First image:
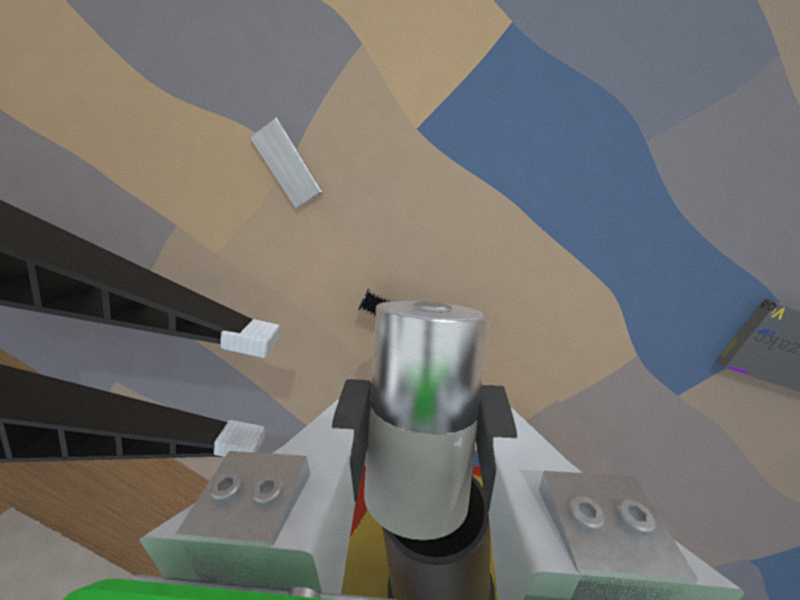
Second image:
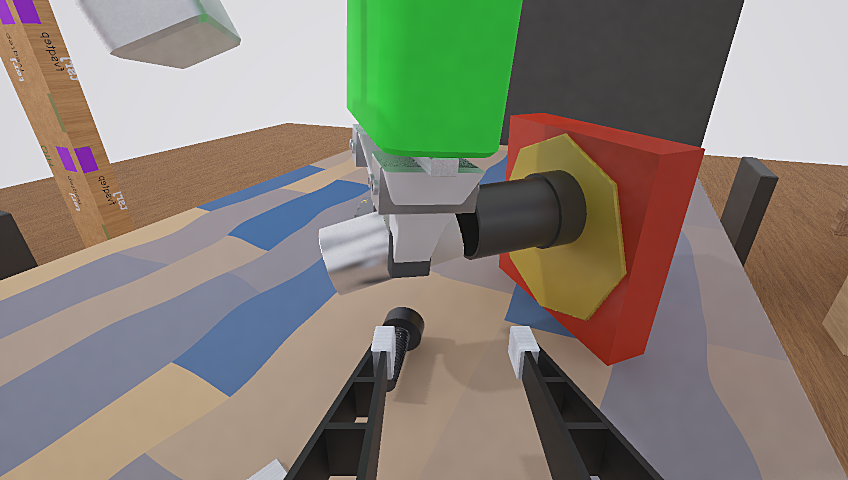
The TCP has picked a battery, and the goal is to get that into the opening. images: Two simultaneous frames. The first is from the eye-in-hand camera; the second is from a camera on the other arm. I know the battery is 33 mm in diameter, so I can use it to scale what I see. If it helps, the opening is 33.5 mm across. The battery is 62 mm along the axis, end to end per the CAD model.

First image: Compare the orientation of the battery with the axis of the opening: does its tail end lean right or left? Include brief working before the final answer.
Tip at (415, 495)
50 mm back along its center line: (428, 344)
If it were straight, that would be at (402, 359)
The difference has a component of 28.4 px right
At about 3.51 px/mm, that's 28.4 / 3.51 = 8.1 mm
Its tail end leans asin(8.1 / 50) = 9° that way, so its tip points left
Answer: Right

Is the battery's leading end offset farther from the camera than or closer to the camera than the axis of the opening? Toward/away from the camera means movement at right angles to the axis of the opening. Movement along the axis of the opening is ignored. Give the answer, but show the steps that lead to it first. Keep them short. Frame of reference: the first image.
The first image: tip at (415, 495), opening at (434, 503)
The second image: tip at (452, 223), opening at (463, 224)
Let g be the gap along the axis, d the offset away from the first image's camera, and s the offset to the right in the first image
s ≈ -5.8 mm
In the first image it looks 2.3 mm out along the axis: 0.61 g + 0.79 d + 0.03 s = 2.3
In the second image it looks 5.2 mm out along the axis: 0.91 g + 0.15 d + 0.38 s = 5.2
Solving: g = 8.7 mm, d = -3.6 mm
Answer: Closer

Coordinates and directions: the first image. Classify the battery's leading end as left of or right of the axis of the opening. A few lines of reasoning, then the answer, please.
Tip at (415, 495), opening at (434, 503)
Gap along the axis ≈ 8.6 mm
Pushed straight in, it lands at (417, 514)
Its miss has a component of 17.4 px left
Scale that way ≈ 2.98 px/mm
Offset = 17.4 / 2.98 = 5.8 mm
Answer: Left

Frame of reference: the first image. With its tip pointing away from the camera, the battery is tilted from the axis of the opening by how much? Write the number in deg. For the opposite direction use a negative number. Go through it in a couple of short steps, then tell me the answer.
If it were straight, the battery would be seen about 39° from end-on
It's seen about 51° from end-on
Its tail end leans 51 - 39 = 12° farther from the camera, so its tip points closer to the camera
Answer: -12
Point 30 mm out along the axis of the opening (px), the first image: (428, 433)
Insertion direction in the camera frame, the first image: [0.09, 0.94, 0.34]
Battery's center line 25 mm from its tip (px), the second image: (403, 239)
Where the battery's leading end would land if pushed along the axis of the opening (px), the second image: (468, 220)

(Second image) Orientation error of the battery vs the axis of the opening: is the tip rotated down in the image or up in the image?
Up

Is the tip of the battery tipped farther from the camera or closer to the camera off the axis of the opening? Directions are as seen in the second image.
Closer

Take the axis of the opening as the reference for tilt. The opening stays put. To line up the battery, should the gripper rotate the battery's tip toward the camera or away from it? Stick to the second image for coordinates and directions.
Rotate the tip 13° away from the camera.
